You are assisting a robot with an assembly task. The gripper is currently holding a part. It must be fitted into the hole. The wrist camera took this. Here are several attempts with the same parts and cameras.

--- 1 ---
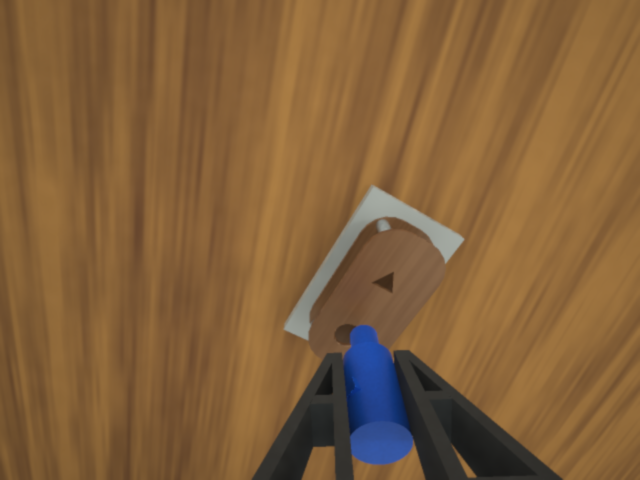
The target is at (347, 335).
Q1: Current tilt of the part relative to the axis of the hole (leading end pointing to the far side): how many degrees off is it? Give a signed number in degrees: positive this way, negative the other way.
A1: -2

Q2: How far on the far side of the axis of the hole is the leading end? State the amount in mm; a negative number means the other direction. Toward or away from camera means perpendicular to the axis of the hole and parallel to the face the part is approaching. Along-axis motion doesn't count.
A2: -6.1

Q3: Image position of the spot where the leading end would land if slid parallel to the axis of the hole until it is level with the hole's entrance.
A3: (360, 320)

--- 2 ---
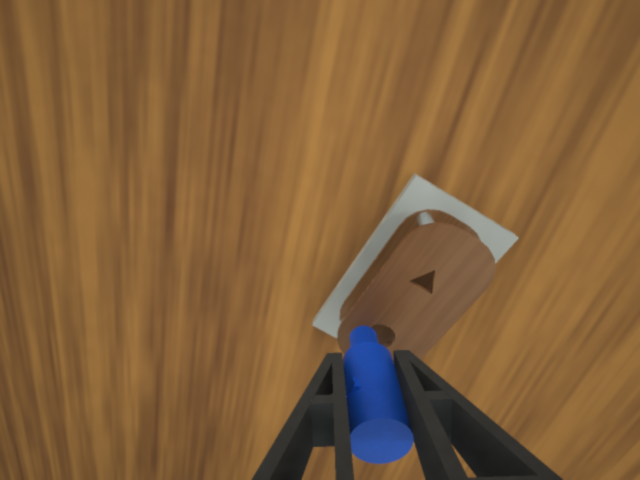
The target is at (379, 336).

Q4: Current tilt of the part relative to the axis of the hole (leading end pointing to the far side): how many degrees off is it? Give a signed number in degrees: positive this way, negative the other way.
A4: 0

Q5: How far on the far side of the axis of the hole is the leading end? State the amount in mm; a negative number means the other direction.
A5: -0.7

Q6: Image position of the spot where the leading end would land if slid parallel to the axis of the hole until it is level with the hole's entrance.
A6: (363, 335)

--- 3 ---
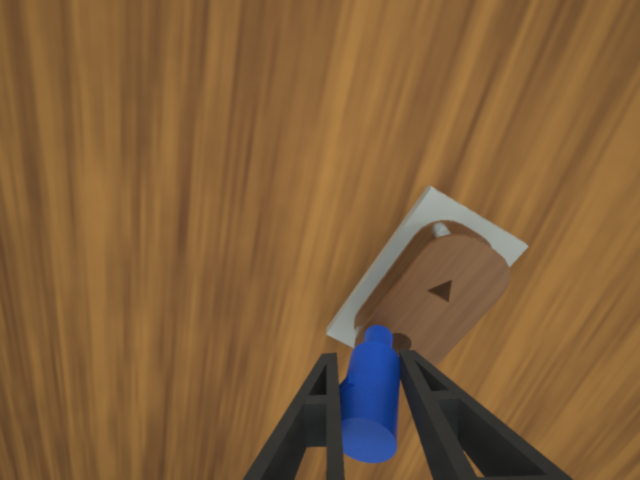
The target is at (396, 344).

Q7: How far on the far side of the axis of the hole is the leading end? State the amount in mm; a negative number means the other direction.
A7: -6.7

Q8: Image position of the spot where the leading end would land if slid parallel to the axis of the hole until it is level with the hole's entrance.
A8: (378, 332)

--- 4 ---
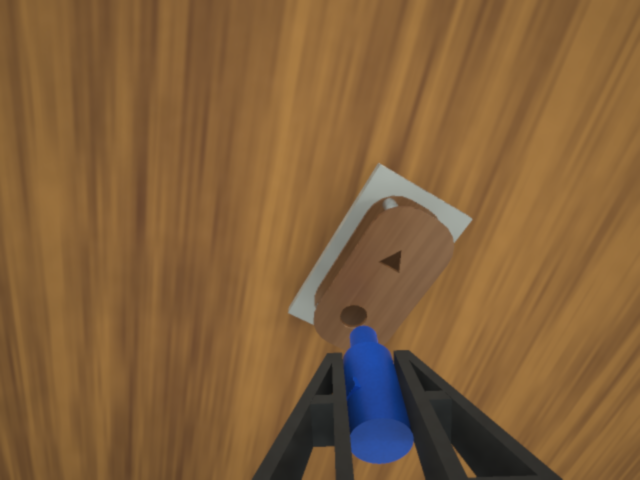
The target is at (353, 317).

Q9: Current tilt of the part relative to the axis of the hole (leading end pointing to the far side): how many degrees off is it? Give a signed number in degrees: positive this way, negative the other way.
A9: 0

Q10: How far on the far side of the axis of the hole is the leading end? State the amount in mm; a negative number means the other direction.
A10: 2.0

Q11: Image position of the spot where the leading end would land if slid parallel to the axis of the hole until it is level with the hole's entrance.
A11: (360, 320)

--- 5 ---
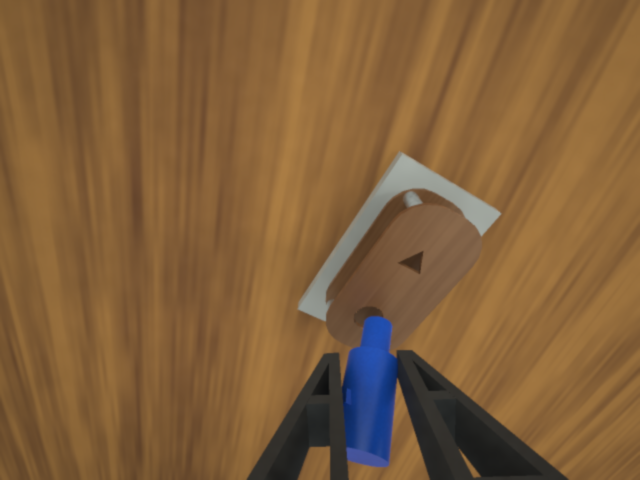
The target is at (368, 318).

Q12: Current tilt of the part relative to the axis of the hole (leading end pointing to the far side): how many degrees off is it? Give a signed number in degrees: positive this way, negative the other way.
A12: -16

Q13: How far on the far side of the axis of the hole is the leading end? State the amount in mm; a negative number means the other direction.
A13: -0.3

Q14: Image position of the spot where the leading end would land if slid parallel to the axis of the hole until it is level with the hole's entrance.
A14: (376, 316)

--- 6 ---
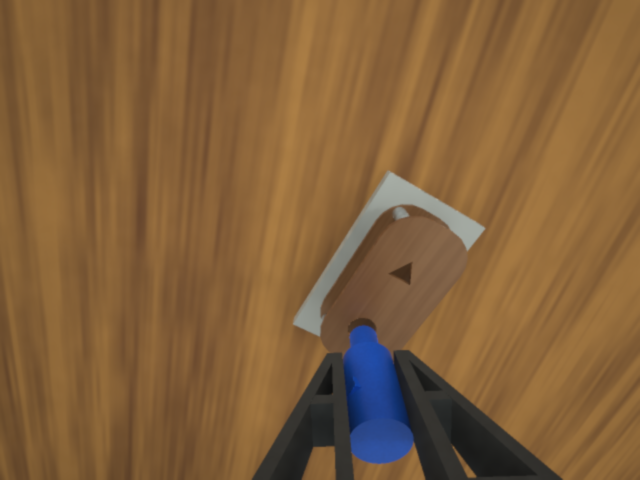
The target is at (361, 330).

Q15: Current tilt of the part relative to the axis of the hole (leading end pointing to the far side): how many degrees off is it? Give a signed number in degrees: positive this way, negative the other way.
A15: 0

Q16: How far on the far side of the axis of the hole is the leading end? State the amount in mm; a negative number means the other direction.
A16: 0.0

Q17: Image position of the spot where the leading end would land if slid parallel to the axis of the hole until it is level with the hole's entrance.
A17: (361, 330)

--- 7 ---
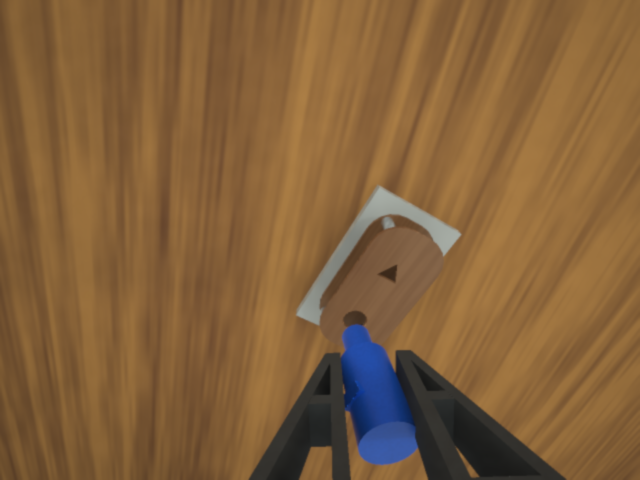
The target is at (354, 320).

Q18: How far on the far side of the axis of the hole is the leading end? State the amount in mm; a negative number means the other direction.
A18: -12.3

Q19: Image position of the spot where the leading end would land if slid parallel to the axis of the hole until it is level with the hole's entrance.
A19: (350, 297)

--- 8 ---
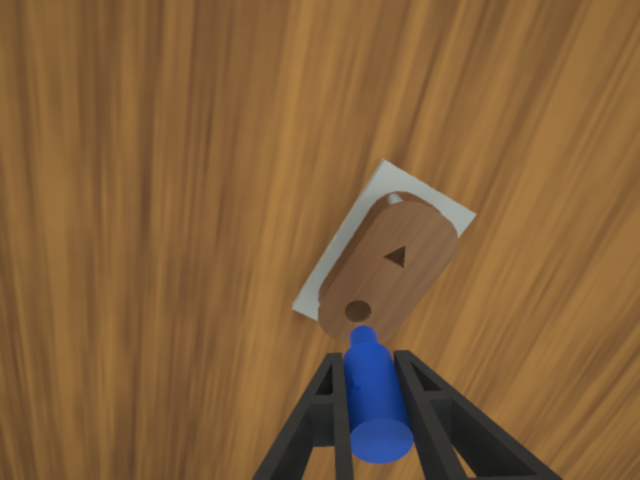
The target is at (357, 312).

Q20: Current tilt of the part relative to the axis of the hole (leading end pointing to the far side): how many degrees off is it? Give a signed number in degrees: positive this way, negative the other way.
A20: 0

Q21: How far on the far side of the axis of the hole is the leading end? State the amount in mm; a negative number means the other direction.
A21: 3.2

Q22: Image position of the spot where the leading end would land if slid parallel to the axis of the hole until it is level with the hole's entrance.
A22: (360, 319)
